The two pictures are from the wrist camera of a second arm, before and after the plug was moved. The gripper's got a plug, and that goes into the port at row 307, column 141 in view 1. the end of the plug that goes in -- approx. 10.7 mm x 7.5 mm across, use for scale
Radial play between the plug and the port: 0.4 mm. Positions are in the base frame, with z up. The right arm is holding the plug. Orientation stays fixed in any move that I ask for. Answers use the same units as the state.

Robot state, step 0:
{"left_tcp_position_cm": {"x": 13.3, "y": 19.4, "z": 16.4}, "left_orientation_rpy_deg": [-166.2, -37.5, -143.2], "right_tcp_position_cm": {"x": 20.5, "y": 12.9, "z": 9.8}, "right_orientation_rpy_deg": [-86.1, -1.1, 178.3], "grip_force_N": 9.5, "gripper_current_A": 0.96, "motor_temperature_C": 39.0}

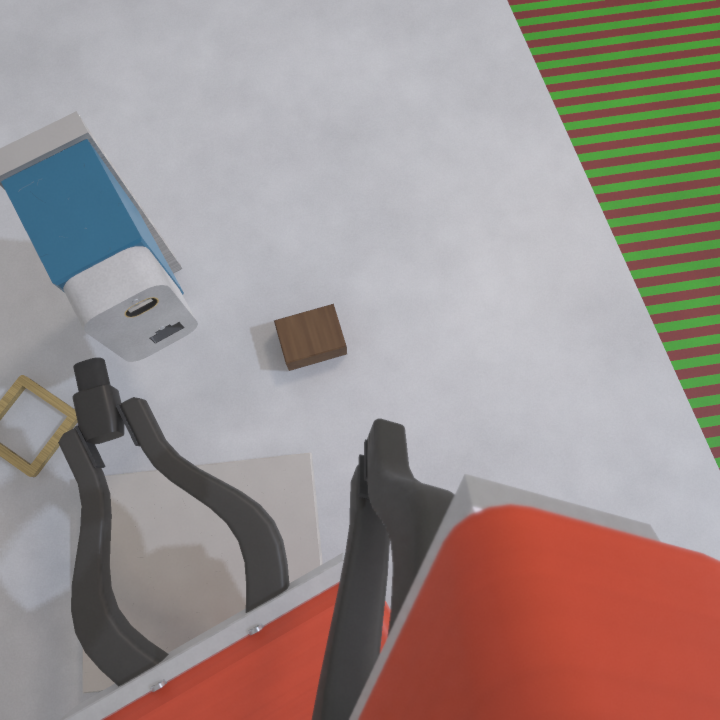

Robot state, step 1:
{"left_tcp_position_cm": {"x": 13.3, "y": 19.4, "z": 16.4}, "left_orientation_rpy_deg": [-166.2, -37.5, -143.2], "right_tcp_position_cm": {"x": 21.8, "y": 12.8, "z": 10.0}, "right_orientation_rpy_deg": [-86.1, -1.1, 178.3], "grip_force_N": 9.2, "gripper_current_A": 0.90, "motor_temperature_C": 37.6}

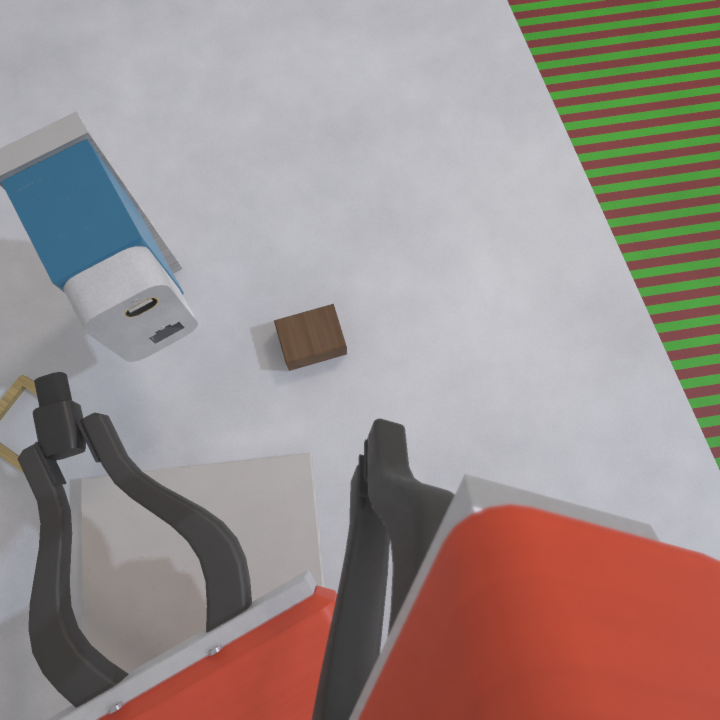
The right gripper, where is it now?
{"x": 21.8, "y": 12.8, "z": 10.0}
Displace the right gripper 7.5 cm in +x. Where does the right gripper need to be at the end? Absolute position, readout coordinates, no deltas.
{"x": 29.3, "y": 12.8, "z": 10.0}
